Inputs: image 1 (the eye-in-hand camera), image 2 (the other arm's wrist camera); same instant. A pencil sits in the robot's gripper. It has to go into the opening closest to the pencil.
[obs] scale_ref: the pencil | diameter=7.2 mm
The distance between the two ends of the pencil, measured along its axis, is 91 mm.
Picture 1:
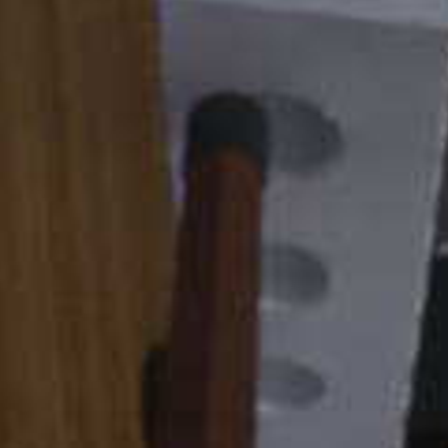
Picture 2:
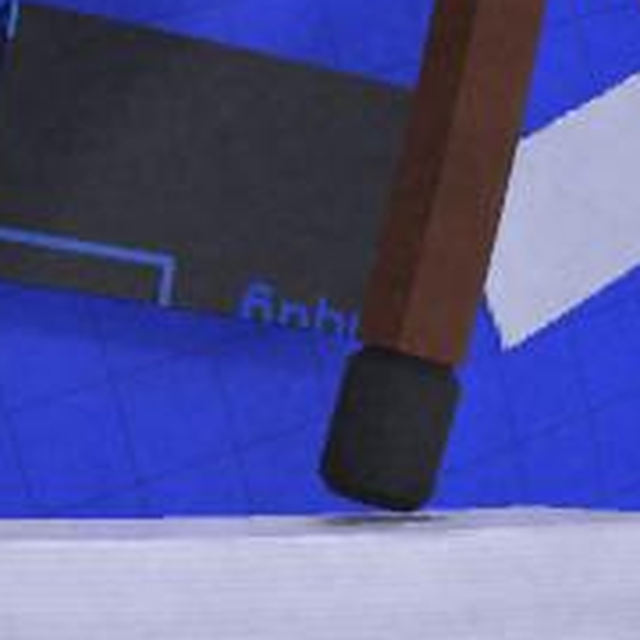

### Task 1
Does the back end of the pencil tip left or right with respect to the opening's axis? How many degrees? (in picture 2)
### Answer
Right, 16 degrees
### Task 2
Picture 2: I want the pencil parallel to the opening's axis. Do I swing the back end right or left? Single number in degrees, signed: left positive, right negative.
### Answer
16
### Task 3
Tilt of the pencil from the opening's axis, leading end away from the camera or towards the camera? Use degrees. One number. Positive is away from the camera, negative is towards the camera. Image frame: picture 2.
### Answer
4
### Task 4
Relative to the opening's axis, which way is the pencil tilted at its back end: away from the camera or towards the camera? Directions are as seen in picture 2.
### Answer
Towards
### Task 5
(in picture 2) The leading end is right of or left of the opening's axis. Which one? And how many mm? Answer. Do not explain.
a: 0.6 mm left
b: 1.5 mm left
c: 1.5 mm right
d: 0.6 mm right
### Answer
c
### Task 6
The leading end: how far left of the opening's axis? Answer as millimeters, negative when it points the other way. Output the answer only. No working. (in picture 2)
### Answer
-1.5
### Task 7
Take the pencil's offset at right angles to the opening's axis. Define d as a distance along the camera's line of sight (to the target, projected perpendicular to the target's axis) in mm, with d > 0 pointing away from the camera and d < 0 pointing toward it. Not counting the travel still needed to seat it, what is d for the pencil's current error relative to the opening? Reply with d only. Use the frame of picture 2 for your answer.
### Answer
4.7
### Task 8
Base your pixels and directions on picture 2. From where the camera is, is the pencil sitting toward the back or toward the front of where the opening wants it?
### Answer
back
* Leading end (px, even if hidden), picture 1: (228, 120)
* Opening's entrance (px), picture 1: (277, 139)
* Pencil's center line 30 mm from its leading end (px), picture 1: (213, 360)
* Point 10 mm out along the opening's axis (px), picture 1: (258, 229)
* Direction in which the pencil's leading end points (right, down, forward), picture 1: [0.02, -0.51, 0.86]
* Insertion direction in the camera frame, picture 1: [0.16, -0.70, 0.70]
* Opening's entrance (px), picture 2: (343, 520)
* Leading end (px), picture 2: (369, 501)
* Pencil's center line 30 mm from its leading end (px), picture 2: (487, 20)
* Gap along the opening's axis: 0.9 mm
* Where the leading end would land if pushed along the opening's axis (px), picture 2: (369, 516)
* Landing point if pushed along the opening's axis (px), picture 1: (230, 112)
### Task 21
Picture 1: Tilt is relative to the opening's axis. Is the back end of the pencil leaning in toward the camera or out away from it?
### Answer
toward
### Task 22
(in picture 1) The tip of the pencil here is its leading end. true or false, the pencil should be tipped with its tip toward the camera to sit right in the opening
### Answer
true
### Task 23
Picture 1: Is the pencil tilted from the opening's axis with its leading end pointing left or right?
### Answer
Left
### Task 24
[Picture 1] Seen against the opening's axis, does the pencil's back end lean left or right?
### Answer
Right
